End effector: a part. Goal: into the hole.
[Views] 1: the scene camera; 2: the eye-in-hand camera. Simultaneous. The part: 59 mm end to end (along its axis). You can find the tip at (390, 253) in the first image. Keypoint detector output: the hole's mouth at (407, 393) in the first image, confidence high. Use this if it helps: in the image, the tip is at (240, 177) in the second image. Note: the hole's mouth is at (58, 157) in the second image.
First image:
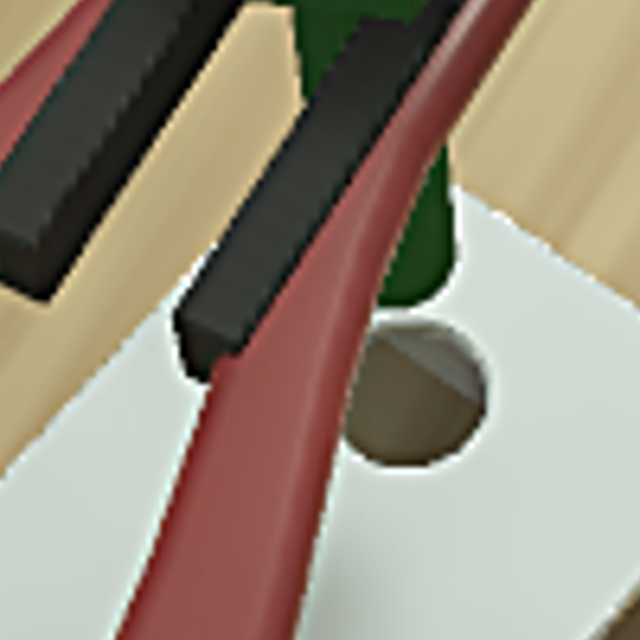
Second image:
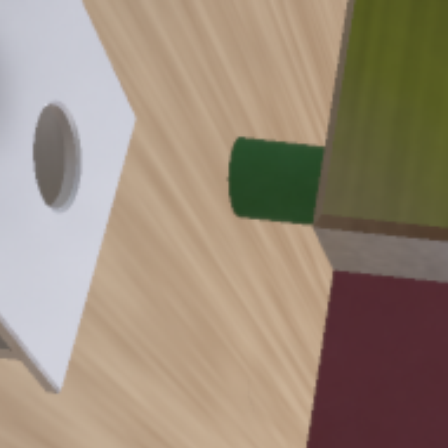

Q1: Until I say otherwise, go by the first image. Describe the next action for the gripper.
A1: It's lined up and straight, so slide it straight in.
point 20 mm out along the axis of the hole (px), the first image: (394, 278)
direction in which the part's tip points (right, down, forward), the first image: [-0.04, 0.38, 0.92]
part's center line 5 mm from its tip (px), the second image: (277, 181)
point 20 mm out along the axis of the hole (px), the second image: (209, 174)
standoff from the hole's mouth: 24 mm
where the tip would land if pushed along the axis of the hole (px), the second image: (58, 156)
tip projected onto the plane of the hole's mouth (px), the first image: (406, 393)
